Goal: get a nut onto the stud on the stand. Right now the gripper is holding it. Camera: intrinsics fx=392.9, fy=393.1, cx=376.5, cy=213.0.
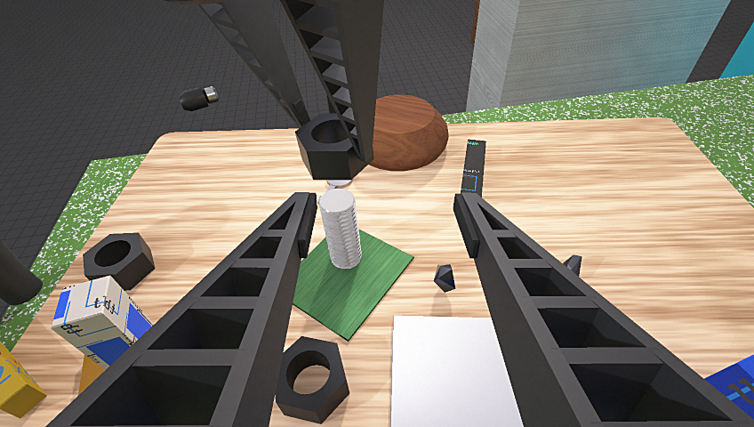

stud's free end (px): [336, 199]
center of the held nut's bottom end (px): [337, 159]
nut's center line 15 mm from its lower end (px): [333, 139]
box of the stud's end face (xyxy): [319, 188, 353, 211]
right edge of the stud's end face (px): [353, 197]
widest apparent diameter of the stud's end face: 34 px
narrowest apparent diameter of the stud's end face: 23 px
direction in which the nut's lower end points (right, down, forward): [0.08, 0.71, 0.70]
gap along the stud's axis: 27.1 mm
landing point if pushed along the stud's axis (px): [342, 192]
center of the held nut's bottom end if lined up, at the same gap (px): [331, 166]
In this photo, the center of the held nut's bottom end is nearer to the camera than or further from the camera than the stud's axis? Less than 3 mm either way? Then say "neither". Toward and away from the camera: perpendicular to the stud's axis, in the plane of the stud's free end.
further
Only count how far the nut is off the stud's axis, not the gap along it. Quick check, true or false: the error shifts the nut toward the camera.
False
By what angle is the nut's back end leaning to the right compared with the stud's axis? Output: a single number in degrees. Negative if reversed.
-2
